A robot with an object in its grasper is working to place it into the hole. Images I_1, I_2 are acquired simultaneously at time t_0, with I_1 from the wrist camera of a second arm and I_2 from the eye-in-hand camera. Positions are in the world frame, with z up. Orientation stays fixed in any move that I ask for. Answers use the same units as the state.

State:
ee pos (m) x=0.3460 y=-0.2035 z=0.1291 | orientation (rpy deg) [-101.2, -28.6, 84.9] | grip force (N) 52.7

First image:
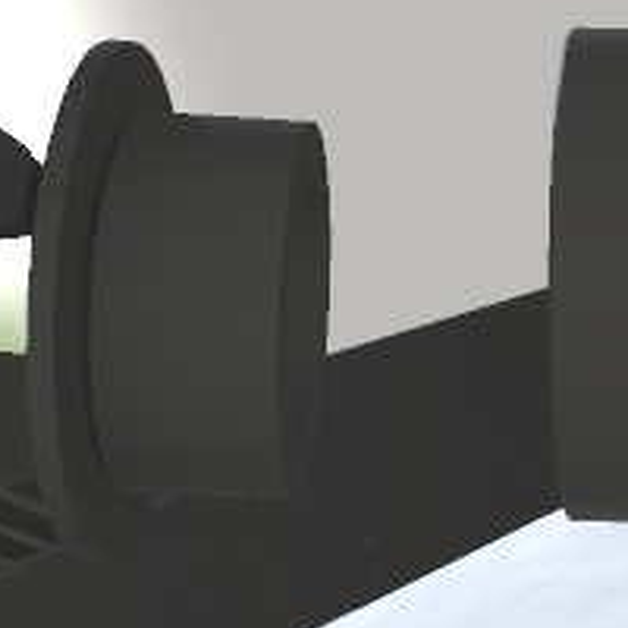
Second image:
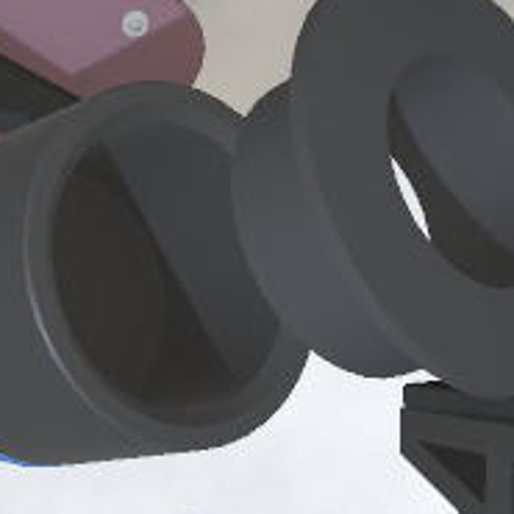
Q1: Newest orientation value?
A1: [-101.2, -28.6, 84.9]
